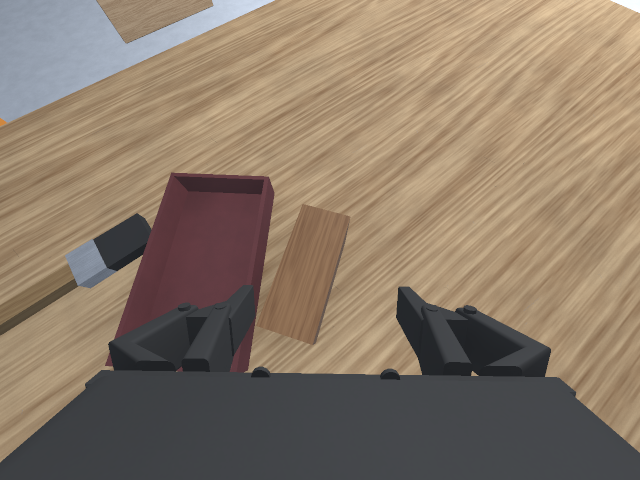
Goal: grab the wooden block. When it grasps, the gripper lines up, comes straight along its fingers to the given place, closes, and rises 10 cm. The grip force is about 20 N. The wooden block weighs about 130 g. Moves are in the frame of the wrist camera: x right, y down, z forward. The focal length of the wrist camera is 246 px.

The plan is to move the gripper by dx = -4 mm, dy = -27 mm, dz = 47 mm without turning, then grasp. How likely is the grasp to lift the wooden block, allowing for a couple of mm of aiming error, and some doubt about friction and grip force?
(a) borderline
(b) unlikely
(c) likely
a

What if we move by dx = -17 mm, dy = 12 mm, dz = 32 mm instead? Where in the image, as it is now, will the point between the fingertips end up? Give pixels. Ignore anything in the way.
(297, 308)

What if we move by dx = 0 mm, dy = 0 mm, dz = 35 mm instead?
(324, 288)

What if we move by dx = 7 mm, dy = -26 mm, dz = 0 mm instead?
(338, 252)

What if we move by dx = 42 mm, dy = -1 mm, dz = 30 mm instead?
(388, 288)

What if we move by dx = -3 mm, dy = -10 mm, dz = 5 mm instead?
(319, 280)

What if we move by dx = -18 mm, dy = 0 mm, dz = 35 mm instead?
(297, 288)

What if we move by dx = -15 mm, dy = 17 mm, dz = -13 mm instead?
(293, 344)

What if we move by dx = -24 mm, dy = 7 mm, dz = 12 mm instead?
(282, 309)
